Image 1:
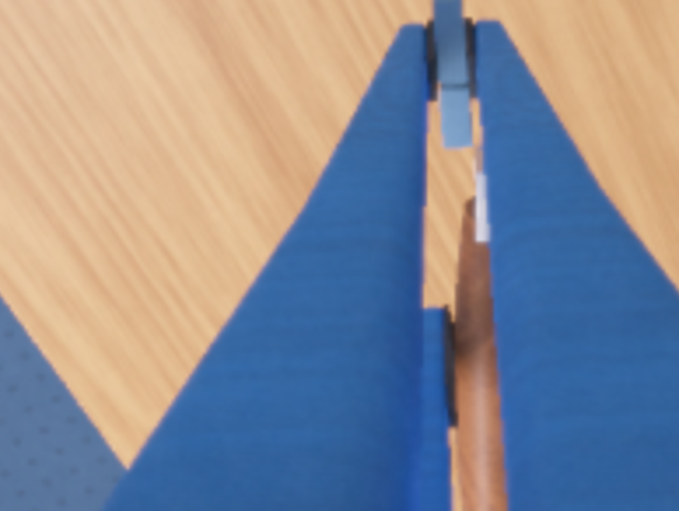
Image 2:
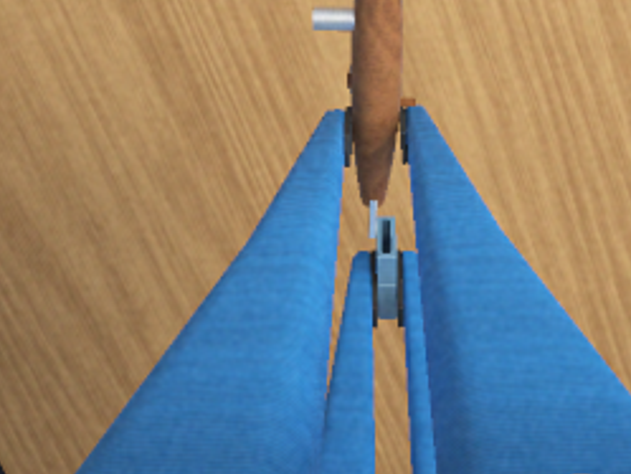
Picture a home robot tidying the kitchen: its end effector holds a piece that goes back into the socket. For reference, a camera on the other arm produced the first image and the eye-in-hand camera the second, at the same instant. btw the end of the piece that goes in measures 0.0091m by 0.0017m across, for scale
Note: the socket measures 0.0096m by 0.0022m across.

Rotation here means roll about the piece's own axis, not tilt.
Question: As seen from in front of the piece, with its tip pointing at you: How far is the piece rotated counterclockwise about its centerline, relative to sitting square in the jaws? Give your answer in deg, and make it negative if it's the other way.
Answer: 0
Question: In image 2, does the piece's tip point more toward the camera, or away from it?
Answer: away
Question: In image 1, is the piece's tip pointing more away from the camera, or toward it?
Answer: toward
